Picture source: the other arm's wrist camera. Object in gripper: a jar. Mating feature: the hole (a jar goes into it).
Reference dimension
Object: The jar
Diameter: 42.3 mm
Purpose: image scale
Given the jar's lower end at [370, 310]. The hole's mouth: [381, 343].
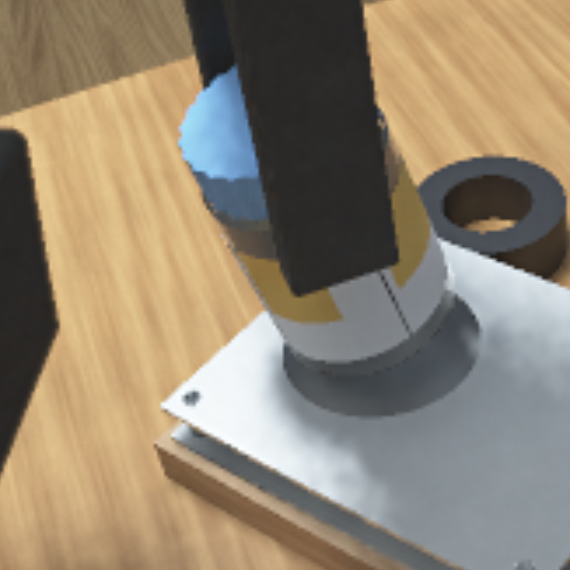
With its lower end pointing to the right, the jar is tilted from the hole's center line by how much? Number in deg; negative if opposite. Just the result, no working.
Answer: +12
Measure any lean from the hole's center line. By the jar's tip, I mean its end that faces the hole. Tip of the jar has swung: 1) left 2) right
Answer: 2
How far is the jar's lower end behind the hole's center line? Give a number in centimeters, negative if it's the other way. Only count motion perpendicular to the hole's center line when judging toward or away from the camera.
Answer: +0.73
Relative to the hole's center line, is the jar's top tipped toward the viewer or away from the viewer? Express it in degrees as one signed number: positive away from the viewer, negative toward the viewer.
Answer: -5
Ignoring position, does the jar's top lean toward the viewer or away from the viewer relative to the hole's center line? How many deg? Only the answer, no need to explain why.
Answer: Toward, 5 deg
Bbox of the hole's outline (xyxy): [282, 278, 481, 417]
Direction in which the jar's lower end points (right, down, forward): [0.29, 0.65, 0.70]
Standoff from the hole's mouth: 0.44 cm
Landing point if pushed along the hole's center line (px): [373, 324]
